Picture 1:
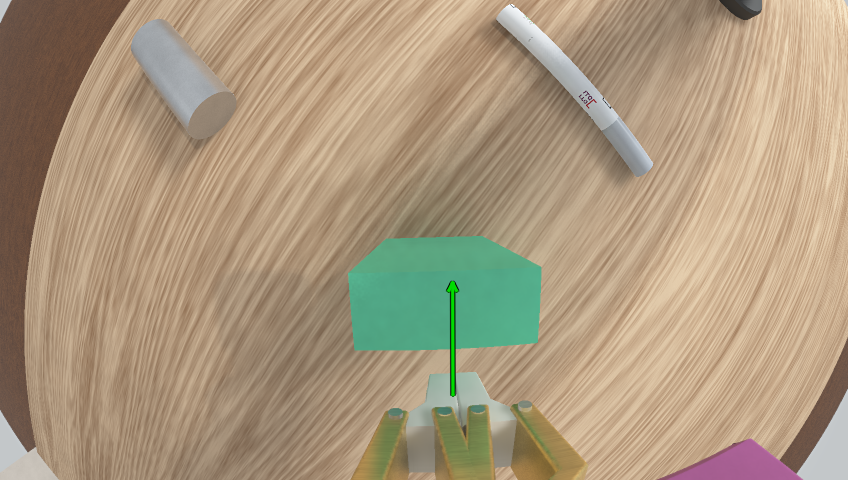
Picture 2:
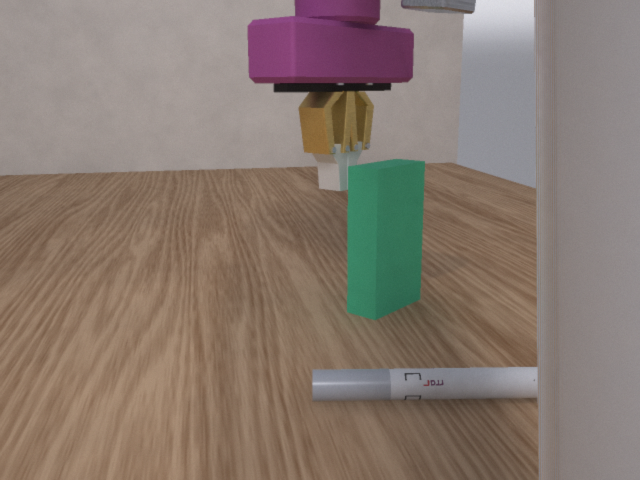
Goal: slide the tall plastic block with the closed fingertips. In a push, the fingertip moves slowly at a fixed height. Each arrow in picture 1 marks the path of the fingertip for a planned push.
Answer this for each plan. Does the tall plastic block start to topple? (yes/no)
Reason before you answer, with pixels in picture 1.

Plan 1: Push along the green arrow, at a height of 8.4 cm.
Center of mass: (438, 275)
Path: (452, 394) to (452, 282)
The push is 8.4 cm up, and the edge of the base is 1.3 cm past the center of mass.
Tipping takes table friction over about 0.2, and most tables have more.
Answer: yes
